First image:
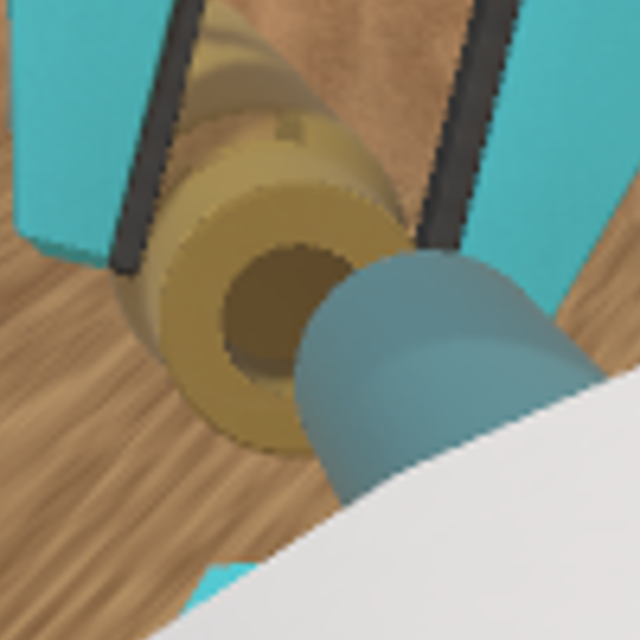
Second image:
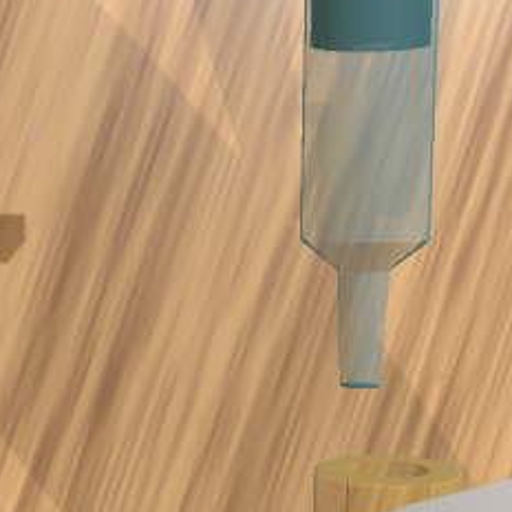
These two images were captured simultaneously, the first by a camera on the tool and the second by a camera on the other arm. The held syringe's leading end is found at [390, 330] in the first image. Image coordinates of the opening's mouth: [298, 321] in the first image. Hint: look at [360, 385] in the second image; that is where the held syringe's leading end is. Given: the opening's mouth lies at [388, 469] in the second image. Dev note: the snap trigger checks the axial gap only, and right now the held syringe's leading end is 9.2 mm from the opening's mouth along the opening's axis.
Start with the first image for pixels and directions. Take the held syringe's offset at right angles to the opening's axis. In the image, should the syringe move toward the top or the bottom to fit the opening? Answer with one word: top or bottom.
bottom
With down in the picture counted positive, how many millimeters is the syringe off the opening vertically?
-1.1 mm
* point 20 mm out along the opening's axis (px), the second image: [394, 279]
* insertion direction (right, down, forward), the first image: [0.02, -0.10, 0.99]
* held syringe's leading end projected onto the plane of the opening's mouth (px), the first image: [370, 302]
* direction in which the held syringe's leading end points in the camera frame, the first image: [0.02, -0.10, 0.99]
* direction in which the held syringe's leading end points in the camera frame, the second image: [0.00, 0.99, 0.16]
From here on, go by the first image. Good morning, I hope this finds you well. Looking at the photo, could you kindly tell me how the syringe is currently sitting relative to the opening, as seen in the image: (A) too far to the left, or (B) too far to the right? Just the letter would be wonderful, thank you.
B
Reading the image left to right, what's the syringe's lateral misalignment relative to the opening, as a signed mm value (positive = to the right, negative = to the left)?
+4.0 mm
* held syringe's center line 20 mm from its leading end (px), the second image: [365, 189]
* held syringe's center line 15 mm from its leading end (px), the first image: [427, 382]
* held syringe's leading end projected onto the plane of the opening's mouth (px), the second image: [357, 473]
